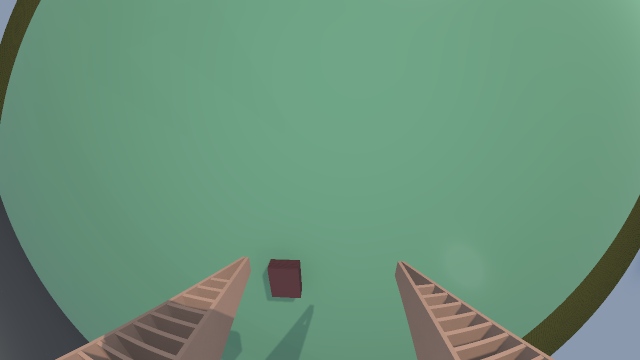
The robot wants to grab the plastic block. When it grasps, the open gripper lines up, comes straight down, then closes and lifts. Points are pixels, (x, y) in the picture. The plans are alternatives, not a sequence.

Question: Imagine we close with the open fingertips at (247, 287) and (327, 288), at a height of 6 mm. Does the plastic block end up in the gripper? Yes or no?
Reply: Yes

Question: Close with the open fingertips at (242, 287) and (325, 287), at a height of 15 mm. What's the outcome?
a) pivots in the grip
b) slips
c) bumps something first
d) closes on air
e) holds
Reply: d

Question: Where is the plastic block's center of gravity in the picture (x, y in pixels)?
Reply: (285, 279)

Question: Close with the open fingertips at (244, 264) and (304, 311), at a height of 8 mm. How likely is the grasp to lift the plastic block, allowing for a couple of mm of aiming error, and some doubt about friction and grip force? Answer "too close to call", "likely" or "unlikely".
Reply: unlikely

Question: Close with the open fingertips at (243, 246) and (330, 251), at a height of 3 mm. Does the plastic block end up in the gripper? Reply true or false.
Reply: false

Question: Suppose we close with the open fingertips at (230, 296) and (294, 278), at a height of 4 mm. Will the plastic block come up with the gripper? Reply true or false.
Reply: false

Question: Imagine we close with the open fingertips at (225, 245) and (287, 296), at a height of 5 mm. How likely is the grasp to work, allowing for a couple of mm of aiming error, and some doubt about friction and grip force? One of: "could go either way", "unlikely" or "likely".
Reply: unlikely
